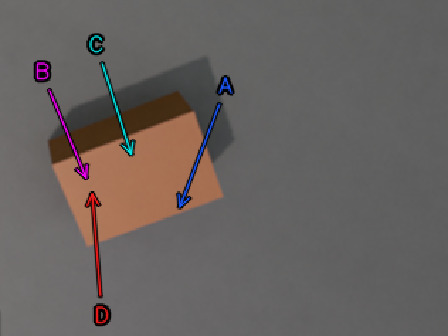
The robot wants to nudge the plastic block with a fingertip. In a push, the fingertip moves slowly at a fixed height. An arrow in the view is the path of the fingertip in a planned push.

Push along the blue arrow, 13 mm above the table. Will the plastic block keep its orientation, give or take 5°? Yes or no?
No

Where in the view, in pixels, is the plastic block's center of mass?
[133, 168]
